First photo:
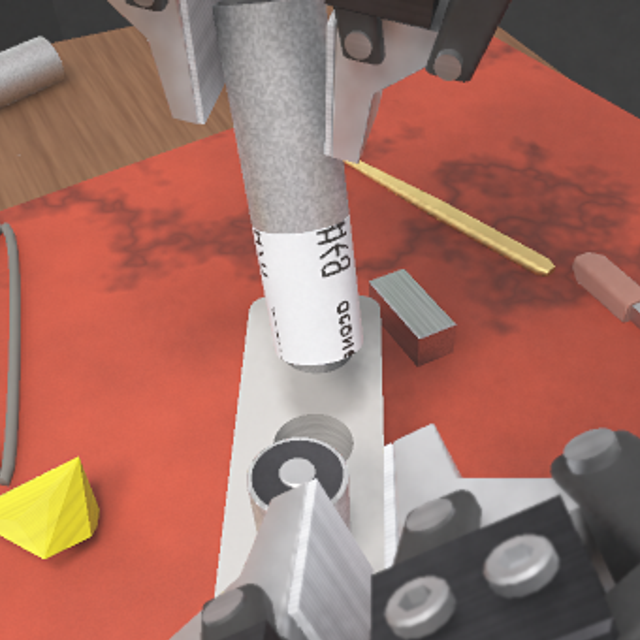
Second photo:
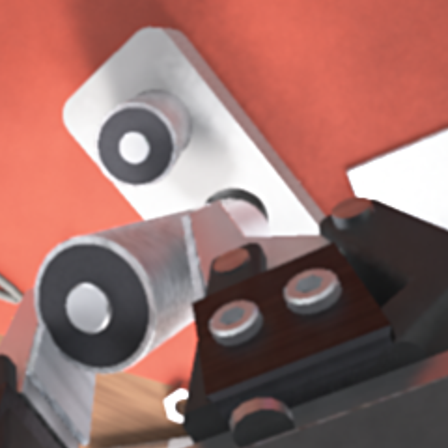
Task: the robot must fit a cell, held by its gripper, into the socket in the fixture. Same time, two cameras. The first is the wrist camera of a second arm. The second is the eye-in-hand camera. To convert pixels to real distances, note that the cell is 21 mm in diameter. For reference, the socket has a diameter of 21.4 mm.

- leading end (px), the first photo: x=319, y=346
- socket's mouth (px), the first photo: x=313, y=443
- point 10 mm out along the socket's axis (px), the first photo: x=311, y=418
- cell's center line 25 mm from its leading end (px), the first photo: x=303, y=240
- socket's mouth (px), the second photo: x=233, y=221
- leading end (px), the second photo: x=231, y=240
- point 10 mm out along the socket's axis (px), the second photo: x=232, y=231
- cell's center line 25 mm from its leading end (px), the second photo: x=197, y=256
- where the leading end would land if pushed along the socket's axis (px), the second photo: x=235, y=206
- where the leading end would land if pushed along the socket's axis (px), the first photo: x=325, y=433

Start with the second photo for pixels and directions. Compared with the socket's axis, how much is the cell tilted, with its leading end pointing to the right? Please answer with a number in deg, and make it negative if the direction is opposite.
+16

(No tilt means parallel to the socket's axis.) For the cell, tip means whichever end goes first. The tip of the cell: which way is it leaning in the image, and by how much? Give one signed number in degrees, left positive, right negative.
-16°

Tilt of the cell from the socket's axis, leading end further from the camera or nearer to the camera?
further

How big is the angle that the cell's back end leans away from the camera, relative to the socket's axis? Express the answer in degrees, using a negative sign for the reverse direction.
-9

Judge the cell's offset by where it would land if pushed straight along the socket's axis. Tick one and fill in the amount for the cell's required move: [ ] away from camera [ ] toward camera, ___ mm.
Away from camera, 4.7 mm

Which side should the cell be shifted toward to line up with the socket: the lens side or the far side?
the far side

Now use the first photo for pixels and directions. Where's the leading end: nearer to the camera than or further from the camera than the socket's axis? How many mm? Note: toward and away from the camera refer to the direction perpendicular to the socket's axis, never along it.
further, 3.1 mm

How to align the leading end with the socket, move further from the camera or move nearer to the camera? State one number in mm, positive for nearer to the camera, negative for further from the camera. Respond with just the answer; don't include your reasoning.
+3.1
